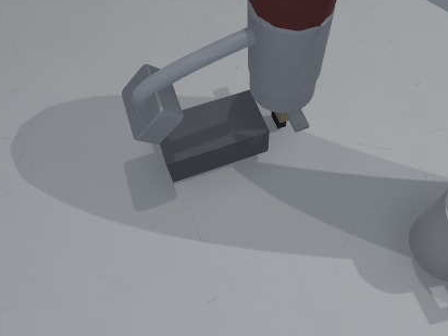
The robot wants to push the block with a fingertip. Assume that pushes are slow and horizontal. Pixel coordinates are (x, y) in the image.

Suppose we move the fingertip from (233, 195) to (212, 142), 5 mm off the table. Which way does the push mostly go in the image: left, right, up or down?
up

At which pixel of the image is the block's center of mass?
(211, 135)

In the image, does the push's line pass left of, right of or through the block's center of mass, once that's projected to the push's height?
Through it

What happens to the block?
It slides along with almost no turn.
